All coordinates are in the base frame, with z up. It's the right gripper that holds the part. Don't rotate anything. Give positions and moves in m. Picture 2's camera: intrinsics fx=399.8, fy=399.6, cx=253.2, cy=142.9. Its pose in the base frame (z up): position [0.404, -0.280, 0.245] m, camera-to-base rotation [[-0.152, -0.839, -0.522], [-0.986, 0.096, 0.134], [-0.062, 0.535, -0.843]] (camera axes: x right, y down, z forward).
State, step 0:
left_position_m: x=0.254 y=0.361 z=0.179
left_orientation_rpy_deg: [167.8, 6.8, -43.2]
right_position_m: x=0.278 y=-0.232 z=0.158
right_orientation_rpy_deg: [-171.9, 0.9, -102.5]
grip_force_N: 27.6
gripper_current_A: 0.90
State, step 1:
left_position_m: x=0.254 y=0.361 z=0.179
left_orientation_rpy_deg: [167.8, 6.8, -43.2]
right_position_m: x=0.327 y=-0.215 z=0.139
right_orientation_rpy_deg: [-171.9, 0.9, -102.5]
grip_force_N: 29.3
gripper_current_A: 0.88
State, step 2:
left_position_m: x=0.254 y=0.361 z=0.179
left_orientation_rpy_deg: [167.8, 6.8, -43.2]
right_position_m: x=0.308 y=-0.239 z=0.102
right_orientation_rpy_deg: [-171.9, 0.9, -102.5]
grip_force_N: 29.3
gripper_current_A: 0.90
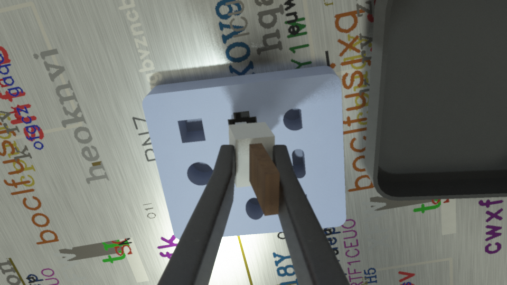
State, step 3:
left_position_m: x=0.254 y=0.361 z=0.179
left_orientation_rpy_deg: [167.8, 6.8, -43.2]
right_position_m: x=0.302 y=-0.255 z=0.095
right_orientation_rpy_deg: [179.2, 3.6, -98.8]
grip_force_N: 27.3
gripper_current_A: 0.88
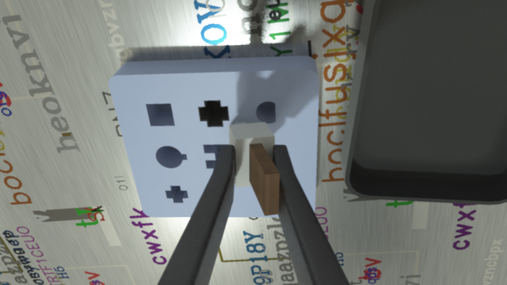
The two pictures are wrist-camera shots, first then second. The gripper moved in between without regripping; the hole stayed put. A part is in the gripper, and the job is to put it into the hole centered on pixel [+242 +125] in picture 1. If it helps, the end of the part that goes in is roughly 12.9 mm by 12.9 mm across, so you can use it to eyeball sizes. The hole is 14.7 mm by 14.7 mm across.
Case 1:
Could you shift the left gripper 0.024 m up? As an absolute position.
x=0.254 y=0.361 z=0.203
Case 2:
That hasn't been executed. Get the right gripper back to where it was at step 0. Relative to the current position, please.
x=-0.024 y=0.023 z=0.063
